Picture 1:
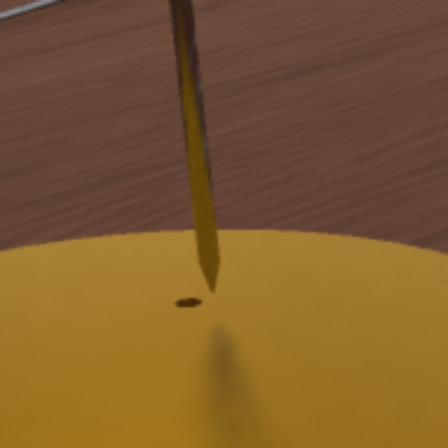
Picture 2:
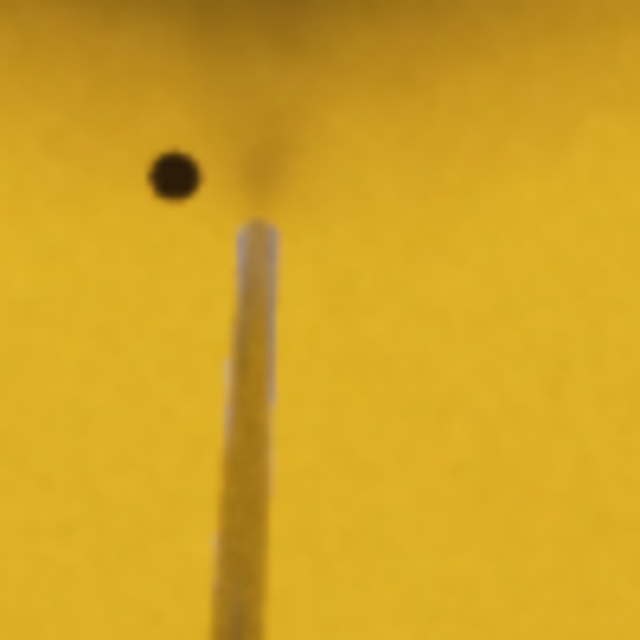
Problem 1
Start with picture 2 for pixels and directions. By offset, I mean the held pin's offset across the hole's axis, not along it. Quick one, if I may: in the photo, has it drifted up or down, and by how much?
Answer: Down, 1.8 mm

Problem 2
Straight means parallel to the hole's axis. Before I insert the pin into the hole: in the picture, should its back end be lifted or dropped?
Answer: Lifted

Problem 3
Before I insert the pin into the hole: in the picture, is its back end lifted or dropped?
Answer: Dropped

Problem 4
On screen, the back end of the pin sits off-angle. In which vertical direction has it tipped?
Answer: Down

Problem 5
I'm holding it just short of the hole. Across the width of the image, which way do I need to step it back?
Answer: To the left.

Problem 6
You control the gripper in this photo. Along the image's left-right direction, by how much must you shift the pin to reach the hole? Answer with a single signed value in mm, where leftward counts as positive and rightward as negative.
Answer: +4.7 mm
